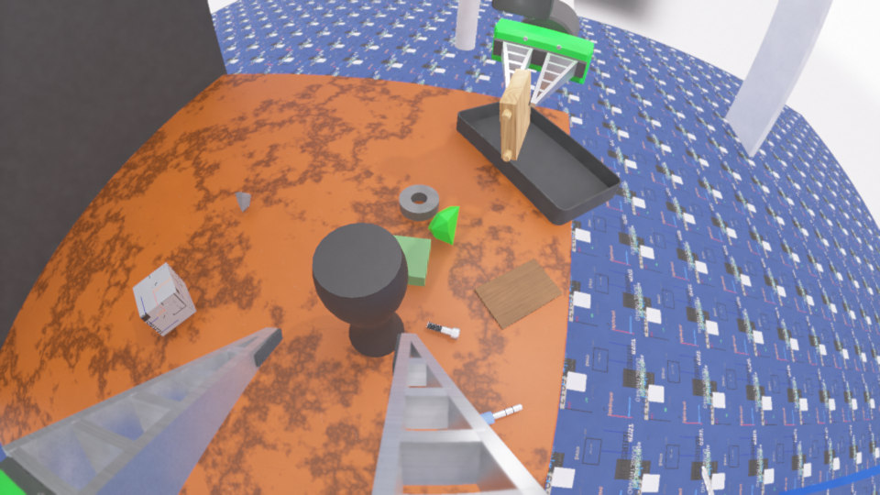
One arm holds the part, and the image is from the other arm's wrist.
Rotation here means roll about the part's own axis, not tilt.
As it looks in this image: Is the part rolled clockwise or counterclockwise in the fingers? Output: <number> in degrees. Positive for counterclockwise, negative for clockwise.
9
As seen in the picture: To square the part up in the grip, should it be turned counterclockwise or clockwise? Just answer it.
Clockwise
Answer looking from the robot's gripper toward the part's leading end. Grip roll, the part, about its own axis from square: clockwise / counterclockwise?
Clockwise
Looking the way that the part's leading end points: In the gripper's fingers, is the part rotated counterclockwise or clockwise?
Clockwise
